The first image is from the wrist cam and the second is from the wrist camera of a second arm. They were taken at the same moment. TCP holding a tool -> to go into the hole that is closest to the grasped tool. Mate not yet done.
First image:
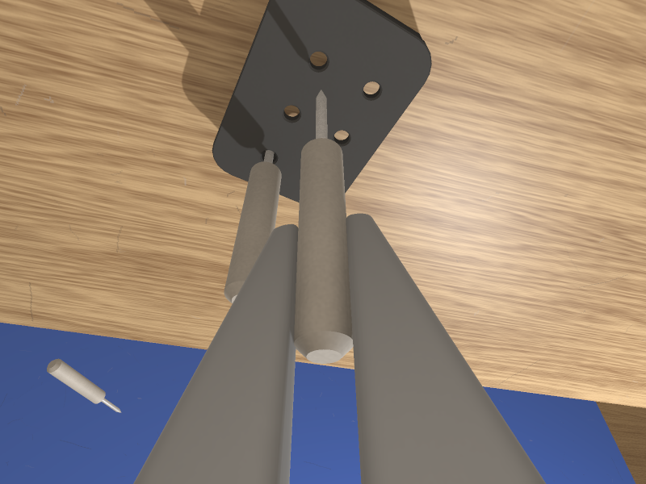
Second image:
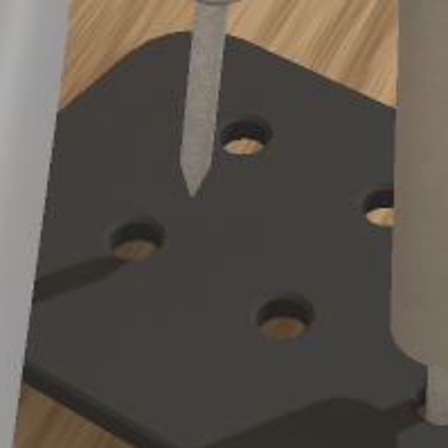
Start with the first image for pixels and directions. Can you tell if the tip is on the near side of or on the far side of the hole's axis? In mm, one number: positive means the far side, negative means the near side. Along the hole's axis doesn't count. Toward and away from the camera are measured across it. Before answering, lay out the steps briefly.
The first image: tip at [321, 90], hole at [318, 61]
The second image: tip at [192, 194], hole at [134, 237]
Let g be the gap along the axis, d the offset away from the first image's camera, and s the offset to the right in the first image
s ≈ 0.8 mm
In the first image it looks 7.2 mm out along the axis: 0.35 g + 0.94 d - 0.01 s = 7.2
In the second image it looks 3.3 mm out along the axis: 0.7 g - 0.19 d + 0.69 s = 3.3
Solving: g = 5.5 mm, d = 5.6 mm
Answer: 5.6
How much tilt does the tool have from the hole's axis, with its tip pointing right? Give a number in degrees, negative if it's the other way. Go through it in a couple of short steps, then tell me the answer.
Tip at [321, 90]
50 mm back along its center line: [322, 232]
If it were straight, that would be at [320, 210]
The difference has a component of 3.0 px right
At about 5.35 px/mm, that's 3.0 / 5.35 = 0.6 mm
Its tail end leans asin(0.6 / 50) = 1° that way, so its tip points left
Answer: -1
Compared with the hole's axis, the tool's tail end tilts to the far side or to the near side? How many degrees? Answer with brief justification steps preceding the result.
If it were straight, the tool would be seen about 24° from end-on
It's seen about 31° from end-on
Its tail end leans 31 - 24 = 7° to the far side, so its tip points to the near side
Answer: far side, 7°
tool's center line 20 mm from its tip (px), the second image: [209, 29]
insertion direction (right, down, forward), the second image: [-0.01, 0.77, 0.63]
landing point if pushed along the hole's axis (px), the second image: [194, 236]
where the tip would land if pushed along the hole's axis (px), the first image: [321, 82]
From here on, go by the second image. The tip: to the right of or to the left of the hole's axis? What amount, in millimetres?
right, 5.6 mm
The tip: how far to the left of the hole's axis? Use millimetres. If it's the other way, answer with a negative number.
-5.6
